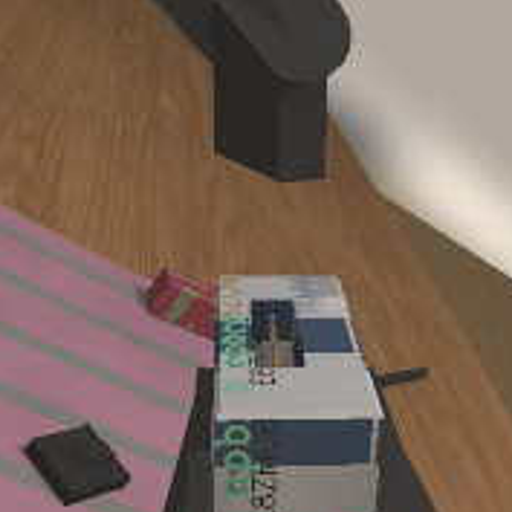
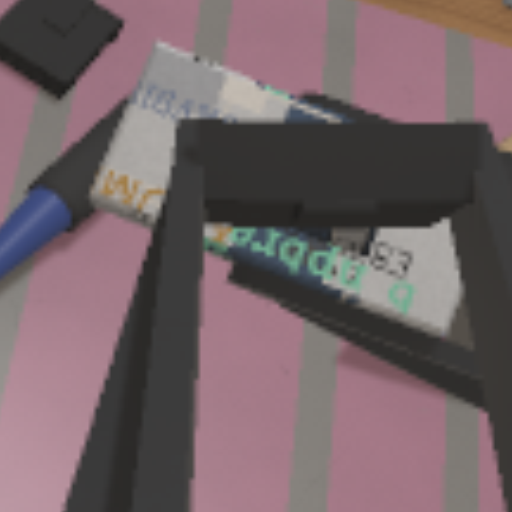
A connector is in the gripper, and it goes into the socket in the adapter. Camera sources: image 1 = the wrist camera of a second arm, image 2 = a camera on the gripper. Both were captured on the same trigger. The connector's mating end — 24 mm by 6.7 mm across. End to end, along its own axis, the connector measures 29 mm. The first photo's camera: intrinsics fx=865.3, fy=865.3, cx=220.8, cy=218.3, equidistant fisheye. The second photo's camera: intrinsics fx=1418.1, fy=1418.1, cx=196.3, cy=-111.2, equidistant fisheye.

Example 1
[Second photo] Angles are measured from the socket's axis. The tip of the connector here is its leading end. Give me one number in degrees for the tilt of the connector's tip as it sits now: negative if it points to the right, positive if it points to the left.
-3.1°
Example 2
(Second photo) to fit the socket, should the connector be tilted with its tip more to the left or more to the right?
left
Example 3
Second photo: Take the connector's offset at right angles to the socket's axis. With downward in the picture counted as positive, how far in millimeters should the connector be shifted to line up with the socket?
-3 mm
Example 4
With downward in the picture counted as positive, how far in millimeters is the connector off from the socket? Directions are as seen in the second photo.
+3 mm
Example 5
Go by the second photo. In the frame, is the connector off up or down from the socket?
down
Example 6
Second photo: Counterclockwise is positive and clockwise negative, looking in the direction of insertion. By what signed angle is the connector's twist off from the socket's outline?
+20.7°
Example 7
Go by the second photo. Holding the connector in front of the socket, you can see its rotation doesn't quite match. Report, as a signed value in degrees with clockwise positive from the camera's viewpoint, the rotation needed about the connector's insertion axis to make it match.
+20.7 degrees
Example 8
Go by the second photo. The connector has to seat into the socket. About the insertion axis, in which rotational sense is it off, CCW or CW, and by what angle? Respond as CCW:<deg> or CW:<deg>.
CCW:20.7
